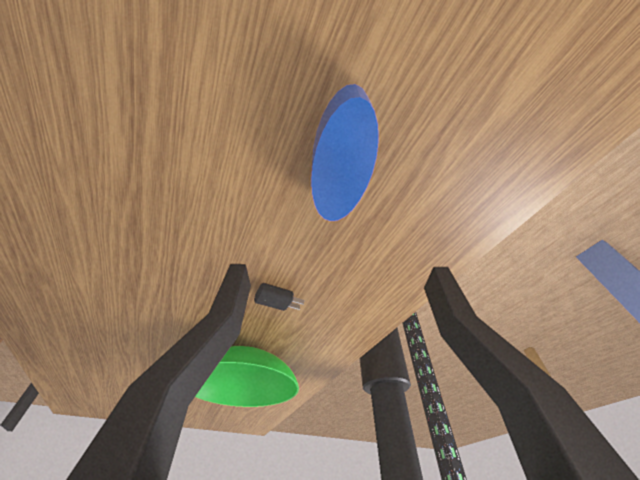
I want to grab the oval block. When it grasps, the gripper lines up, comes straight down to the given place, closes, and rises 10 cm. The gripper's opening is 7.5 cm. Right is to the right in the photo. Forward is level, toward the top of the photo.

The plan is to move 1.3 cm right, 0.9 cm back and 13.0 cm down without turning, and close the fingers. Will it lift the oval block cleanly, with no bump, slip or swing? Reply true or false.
true

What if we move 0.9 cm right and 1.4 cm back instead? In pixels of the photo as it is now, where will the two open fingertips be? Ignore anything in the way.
(274, 295) and (439, 297)

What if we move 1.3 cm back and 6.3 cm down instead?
(271, 211) and (392, 213)
